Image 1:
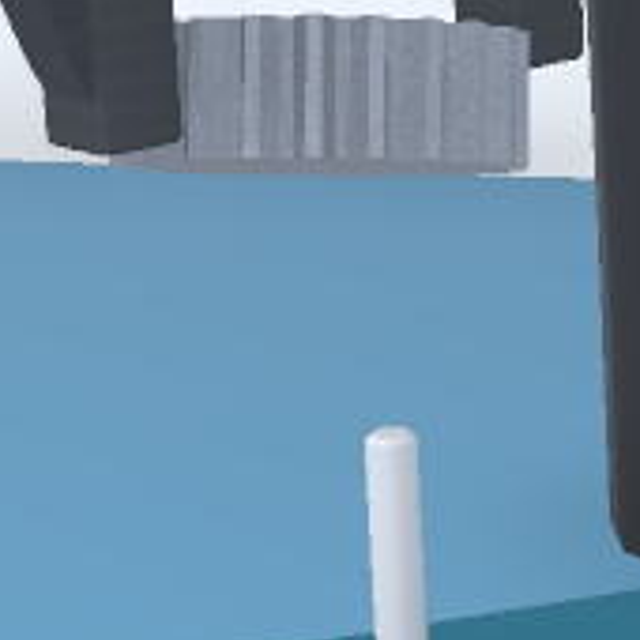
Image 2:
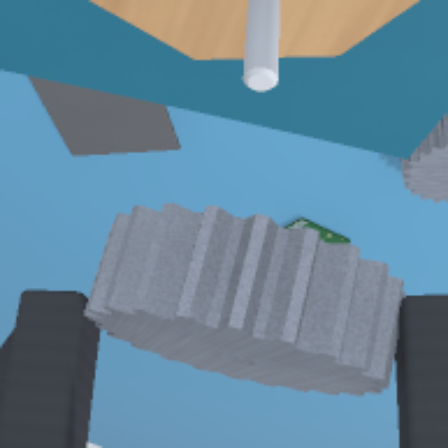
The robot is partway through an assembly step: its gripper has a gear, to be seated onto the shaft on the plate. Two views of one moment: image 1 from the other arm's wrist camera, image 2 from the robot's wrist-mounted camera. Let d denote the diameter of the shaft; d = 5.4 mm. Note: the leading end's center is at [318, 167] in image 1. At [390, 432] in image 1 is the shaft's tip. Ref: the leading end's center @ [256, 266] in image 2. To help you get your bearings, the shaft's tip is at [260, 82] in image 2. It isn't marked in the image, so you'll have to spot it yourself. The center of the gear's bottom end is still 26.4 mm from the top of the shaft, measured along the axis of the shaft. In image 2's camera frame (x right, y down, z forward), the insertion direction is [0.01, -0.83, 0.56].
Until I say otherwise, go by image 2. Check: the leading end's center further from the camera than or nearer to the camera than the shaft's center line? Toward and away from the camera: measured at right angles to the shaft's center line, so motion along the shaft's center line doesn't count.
Further

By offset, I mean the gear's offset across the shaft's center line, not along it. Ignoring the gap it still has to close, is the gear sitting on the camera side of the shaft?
No

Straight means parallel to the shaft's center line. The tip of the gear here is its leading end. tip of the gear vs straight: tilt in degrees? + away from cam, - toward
-10°

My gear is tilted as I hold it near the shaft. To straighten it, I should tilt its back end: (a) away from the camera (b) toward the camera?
b

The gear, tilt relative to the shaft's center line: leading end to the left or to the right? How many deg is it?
11° right

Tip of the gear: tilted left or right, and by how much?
Right by 11°
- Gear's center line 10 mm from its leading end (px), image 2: [240, 333]
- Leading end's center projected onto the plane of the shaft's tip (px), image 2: [262, 122]
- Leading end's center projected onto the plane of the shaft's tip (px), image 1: [332, 414]
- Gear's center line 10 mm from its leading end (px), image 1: [319, 69]
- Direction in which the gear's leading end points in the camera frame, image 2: [0.21, -0.89, 0.40]
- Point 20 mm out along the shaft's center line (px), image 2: [255, 192]
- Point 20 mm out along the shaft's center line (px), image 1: [380, 242]

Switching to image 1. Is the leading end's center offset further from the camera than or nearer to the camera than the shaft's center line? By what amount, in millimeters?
7.8 mm further

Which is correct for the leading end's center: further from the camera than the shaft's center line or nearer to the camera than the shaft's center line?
Further
